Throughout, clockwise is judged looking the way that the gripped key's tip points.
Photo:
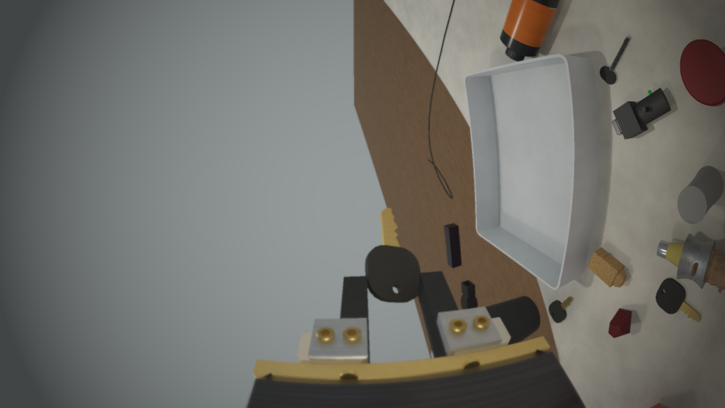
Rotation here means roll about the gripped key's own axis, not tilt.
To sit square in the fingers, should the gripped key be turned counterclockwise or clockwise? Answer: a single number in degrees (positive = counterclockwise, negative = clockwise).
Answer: 22.4
